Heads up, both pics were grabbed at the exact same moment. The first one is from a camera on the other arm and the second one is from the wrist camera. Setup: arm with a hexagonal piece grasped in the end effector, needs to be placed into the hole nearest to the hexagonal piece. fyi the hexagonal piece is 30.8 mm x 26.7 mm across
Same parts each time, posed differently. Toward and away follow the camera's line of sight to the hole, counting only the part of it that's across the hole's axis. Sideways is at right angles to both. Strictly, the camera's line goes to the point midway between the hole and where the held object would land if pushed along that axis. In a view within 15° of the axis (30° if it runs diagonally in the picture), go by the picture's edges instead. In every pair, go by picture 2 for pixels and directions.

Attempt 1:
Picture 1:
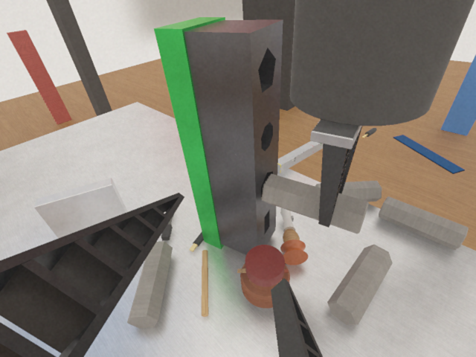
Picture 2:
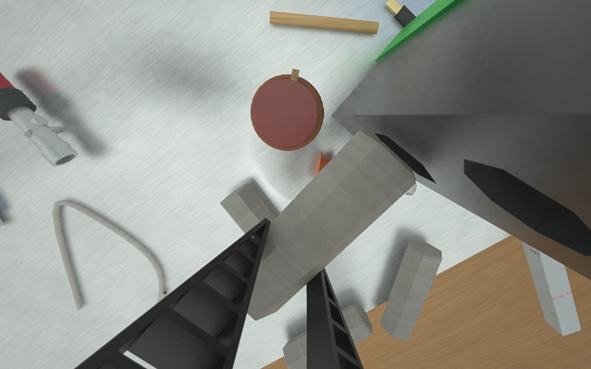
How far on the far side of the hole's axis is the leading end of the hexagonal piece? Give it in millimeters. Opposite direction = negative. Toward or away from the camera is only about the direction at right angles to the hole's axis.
-3.6
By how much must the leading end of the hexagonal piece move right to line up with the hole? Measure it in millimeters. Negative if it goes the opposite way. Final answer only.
4.6
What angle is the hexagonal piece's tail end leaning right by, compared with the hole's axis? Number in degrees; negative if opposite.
-1
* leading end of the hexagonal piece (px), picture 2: (389, 154)
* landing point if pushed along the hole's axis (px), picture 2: (395, 148)

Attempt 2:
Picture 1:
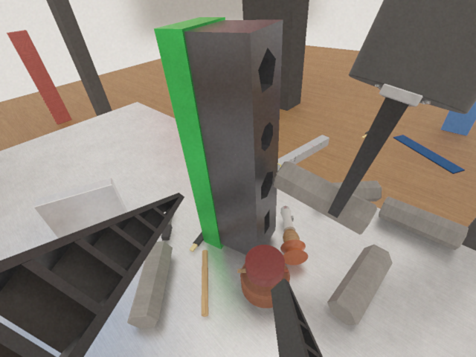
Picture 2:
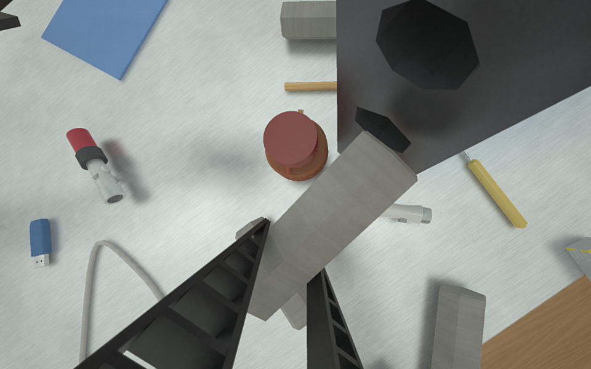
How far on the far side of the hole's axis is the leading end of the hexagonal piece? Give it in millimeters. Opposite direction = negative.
-11.9
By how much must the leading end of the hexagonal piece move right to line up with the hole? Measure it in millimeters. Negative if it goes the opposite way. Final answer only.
-9.0
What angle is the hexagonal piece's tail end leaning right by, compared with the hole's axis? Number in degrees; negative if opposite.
-6
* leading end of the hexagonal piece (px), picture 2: (389, 154)
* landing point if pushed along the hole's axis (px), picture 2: (405, 134)

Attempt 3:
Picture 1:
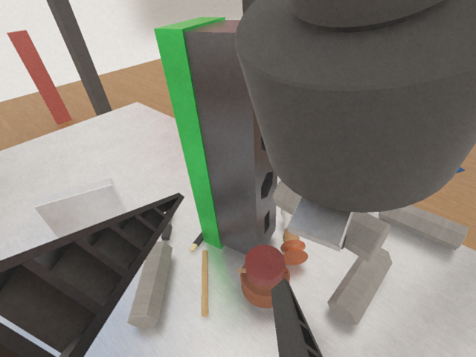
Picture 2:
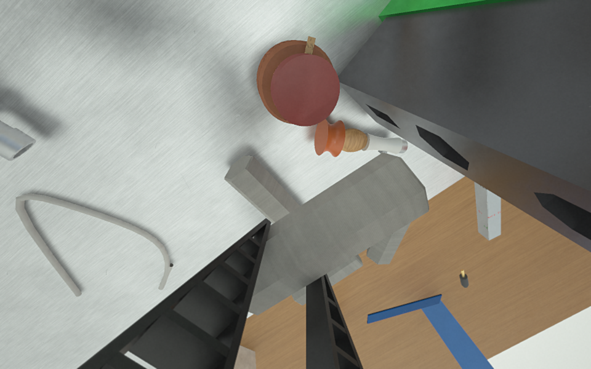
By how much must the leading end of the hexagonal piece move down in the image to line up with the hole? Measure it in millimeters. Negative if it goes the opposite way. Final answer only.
0.4
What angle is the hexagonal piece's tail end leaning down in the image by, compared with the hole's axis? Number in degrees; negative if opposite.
-11
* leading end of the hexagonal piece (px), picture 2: (407, 179)
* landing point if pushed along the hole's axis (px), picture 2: (446, 141)
